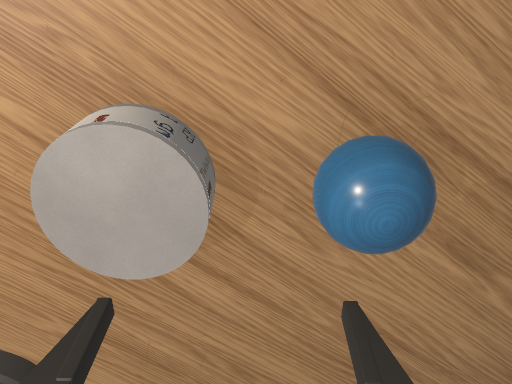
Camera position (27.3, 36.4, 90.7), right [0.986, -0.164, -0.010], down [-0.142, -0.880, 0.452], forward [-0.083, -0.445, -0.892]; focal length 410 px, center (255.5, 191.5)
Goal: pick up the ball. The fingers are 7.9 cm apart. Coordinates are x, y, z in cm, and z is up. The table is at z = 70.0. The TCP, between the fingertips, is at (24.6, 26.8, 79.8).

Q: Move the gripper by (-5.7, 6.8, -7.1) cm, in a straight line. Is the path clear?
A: Yes

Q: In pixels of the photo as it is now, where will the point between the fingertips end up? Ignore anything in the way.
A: (81, 91)

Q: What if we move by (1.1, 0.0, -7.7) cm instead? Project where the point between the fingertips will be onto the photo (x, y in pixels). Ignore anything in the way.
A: (259, 198)

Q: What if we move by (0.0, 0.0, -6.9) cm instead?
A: (237, 209)

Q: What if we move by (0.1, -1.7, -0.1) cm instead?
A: (240, 340)

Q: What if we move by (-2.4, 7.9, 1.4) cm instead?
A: (55, 106)

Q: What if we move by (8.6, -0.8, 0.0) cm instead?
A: (482, 295)

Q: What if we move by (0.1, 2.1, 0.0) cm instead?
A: (216, 257)

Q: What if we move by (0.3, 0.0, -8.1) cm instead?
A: (243, 197)

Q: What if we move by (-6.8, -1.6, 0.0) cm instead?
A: (59, 361)
